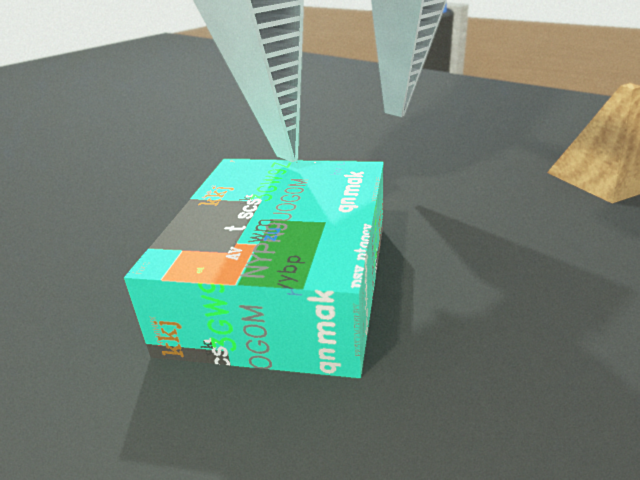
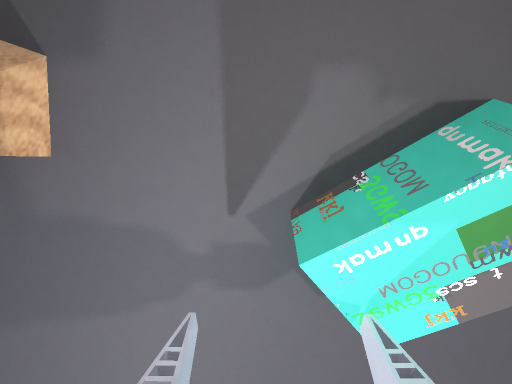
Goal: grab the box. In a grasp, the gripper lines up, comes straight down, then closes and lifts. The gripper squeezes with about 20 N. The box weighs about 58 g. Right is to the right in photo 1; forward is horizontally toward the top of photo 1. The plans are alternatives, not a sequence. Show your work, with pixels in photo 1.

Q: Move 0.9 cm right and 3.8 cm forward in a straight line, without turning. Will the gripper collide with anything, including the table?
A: Path of the gripper's tip: [345, 134] to [358, 108]
Height above the table: 3.9 cm to 3.9 cm
Nothing is in the way.
Answer: No

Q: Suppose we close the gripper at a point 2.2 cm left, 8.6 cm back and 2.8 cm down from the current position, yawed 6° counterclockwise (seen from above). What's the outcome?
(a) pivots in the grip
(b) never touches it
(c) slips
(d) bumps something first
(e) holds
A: Open fingertips: [222, 354] and [354, 253]
Their height above the table: 1.1 cm
Way in: a finger hits the box at [365, 206].
Answer: d

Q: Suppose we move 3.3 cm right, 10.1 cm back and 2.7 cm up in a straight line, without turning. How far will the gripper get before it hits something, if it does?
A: Path of the gripper's tip: [345, 134] to [479, 165]
Height above the table: 3.9 cm to 6.6 cm
Nothing is in the way.
Answer: All the way
